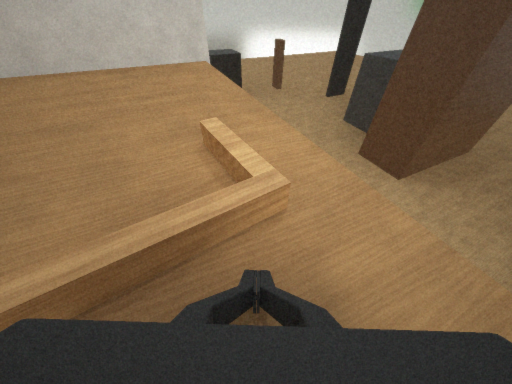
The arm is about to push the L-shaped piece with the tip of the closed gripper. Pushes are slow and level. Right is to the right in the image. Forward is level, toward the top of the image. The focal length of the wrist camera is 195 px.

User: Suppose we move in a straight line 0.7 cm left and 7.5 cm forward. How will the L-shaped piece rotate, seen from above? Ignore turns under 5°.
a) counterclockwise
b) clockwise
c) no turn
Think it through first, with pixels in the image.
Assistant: The push goes from (256, 279) to (247, 187).
In the image, it goes mostly up.
The center of mass is at (204, 194). Projected to the push's height, it's at (205, 198).
The push's line passes right of the center of mass.
Pushing up, right of the center of mass, turns it counterclockwise.
Answer: a

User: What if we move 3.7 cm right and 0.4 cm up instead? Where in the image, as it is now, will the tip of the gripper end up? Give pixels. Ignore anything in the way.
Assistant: (326, 276)

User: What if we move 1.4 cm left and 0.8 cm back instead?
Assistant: (229, 295)

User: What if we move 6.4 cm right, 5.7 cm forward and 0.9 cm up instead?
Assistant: (344, 194)

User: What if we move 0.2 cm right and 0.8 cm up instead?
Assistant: (260, 273)
